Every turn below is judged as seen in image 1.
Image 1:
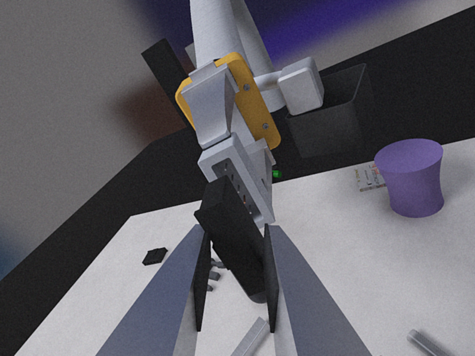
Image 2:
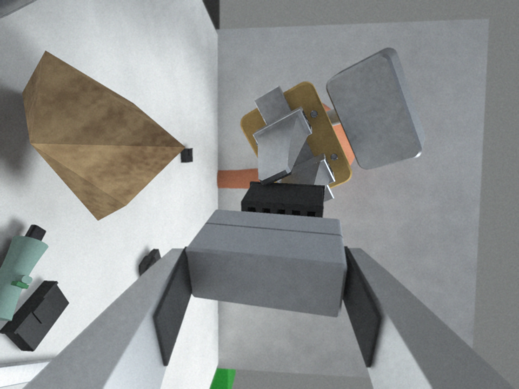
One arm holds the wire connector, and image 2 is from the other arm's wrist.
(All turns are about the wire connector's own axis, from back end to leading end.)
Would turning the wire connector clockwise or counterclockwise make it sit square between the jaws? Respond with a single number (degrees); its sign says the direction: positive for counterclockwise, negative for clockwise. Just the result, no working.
-28
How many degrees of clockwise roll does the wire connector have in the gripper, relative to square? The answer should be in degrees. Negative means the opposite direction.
-28
